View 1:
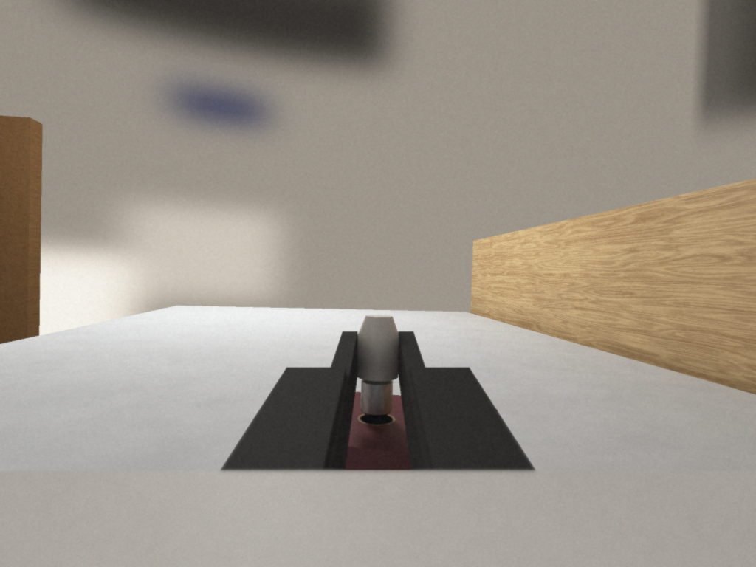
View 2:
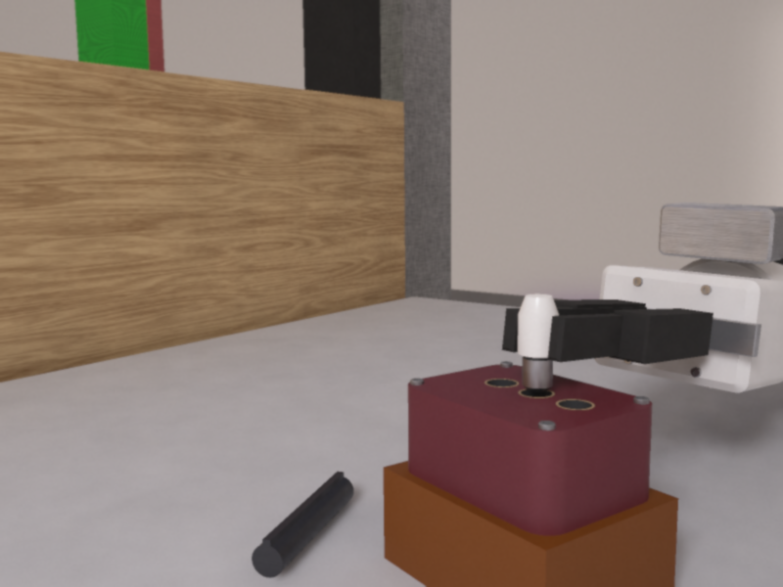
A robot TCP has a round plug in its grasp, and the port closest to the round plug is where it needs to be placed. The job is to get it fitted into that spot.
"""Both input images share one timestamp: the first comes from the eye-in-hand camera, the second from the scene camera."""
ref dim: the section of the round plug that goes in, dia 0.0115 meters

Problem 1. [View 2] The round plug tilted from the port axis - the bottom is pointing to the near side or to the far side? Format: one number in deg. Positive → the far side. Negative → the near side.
0

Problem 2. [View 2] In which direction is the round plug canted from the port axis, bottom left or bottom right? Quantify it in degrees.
0°

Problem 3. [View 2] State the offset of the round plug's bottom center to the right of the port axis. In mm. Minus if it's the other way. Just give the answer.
0.2

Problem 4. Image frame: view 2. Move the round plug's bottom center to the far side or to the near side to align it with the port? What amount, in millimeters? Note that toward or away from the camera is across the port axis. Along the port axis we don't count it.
0.0 mm
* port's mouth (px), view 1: [376, 418]
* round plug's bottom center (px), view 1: [376, 414]
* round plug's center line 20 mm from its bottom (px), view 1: [377, 359]
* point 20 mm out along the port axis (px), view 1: [378, 364]
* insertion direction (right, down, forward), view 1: [-0.03, 1.00, 0.02]
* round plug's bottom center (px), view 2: [537, 389]
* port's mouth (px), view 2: [536, 393]
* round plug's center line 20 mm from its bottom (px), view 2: [538, 337]
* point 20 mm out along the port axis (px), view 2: [537, 342]
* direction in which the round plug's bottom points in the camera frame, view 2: [0.01, 0.99, 0.14]
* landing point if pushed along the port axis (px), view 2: [537, 393]
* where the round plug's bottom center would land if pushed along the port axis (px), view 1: [375, 418]
